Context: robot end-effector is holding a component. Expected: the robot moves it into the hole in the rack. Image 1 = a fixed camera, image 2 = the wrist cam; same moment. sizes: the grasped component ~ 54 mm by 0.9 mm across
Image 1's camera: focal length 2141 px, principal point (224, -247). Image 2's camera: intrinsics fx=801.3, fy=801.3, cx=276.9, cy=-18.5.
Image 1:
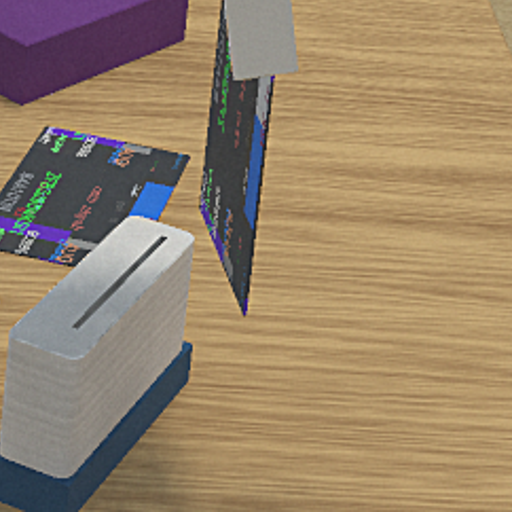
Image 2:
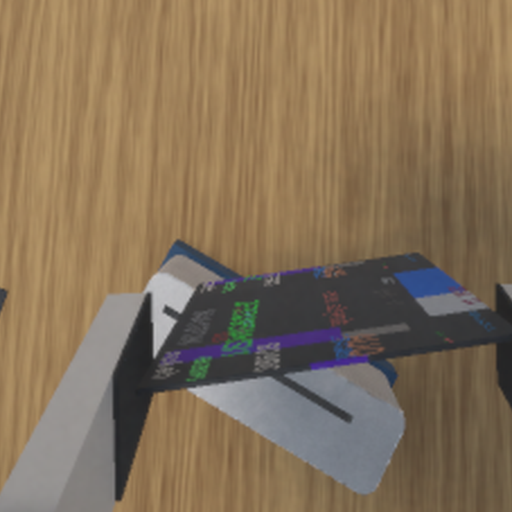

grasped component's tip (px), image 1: (221, 259)
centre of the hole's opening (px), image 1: (121, 280)
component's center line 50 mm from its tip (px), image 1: (240, 91)
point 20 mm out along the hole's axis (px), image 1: (128, 216)
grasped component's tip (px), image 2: (309, 269)
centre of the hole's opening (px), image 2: (256, 363)
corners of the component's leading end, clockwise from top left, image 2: (204, 282), (412, 252), (413, 256), (204, 286)
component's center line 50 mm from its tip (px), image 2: (318, 311)
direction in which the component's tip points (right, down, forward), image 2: [0.00, 0.20, 0.98]
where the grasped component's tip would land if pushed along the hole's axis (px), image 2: (306, 261)
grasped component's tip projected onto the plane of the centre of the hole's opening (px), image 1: (215, 311)

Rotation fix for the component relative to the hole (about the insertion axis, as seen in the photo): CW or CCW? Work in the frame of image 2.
CW

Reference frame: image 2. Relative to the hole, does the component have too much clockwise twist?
No.

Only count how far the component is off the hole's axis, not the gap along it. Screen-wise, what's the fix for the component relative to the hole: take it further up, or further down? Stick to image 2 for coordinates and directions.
Take it further down on the screen.

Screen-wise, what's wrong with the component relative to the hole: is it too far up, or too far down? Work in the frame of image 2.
It's too far up on the screen.

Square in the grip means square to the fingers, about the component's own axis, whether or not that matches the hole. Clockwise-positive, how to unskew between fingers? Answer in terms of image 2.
+6°

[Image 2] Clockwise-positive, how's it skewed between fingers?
-6°
